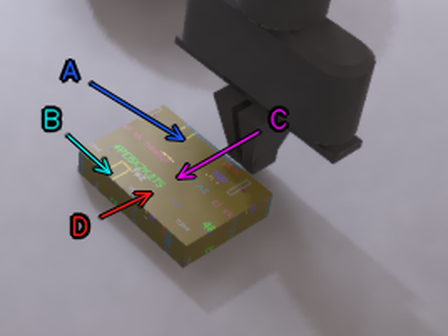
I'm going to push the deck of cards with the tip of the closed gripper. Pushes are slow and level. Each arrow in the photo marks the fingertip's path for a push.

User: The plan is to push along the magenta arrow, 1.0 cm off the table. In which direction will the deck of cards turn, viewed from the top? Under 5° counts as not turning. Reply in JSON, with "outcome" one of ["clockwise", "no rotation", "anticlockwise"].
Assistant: {"outcome": "no rotation"}
